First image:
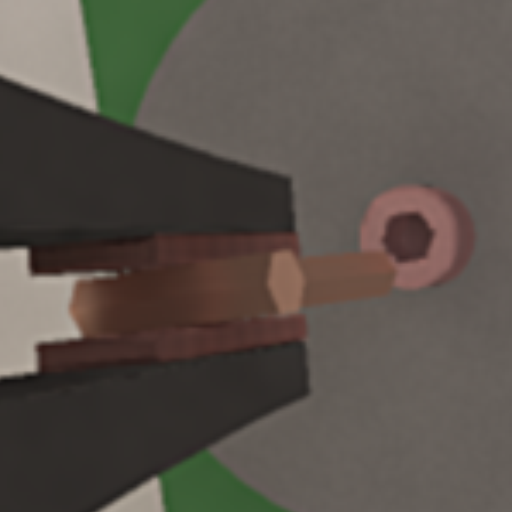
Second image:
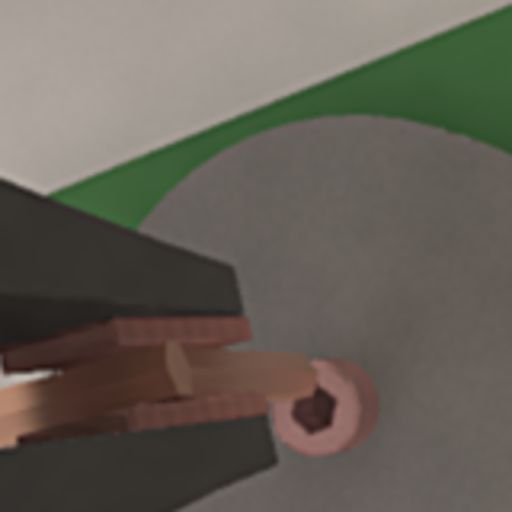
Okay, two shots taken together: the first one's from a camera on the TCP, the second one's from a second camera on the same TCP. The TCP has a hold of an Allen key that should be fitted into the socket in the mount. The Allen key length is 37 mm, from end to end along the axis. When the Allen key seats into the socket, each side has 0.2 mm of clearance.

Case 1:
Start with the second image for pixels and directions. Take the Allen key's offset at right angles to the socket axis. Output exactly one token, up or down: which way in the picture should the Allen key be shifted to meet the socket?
down
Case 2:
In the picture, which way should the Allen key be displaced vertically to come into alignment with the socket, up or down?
Down
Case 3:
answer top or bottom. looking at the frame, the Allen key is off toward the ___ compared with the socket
top
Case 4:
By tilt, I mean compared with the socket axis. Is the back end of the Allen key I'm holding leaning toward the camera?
Yes.
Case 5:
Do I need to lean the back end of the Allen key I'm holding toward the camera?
No.
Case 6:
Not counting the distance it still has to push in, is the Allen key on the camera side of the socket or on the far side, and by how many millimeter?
On the camera side, 1 mm.
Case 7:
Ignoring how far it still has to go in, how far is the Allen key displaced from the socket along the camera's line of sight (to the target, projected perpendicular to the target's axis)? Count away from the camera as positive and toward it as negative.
-1 mm
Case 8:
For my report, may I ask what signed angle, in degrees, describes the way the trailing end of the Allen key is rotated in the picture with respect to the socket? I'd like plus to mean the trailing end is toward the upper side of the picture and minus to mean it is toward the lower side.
+2°
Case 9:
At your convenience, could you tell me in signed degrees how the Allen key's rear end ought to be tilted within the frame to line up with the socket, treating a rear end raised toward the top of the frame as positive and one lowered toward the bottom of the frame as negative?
-2°
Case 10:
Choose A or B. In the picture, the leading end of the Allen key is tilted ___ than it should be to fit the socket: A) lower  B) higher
A
